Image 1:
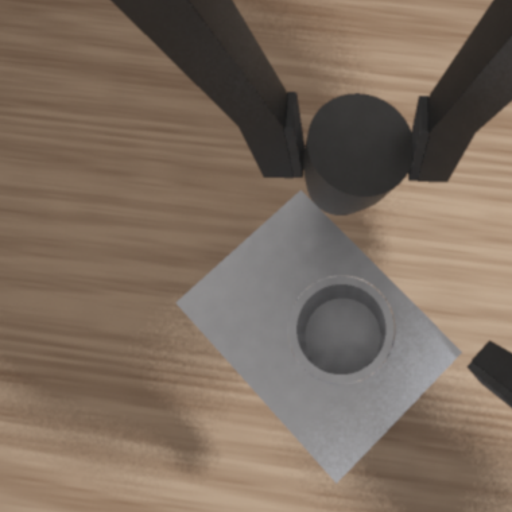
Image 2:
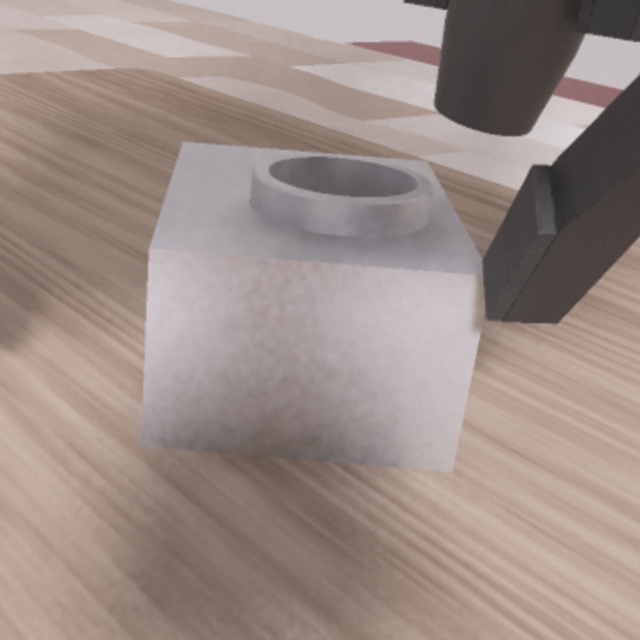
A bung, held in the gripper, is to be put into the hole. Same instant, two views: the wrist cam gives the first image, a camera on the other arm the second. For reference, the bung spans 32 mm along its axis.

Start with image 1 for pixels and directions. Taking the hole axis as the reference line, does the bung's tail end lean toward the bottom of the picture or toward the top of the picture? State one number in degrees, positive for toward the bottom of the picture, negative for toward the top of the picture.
1.2

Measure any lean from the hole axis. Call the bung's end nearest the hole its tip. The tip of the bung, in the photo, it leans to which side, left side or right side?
left

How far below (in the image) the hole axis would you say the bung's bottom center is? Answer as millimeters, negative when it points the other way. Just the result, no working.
-42.0

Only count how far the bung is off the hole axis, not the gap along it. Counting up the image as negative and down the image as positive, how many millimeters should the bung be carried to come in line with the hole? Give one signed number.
+42.0 mm
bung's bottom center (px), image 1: (339, 183)
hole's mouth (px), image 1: (341, 328)
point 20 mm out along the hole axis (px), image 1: (340, 322)
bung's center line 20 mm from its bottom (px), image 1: (352, 160)
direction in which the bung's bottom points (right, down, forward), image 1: [-0.19, 0.23, 0.96]
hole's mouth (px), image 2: (342, 175)
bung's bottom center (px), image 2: (482, 115)
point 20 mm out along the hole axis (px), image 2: (358, 55)
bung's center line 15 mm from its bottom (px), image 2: (509, 39)
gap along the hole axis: 6.3 mm
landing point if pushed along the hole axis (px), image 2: (476, 147)
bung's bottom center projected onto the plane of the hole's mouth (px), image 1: (339, 190)
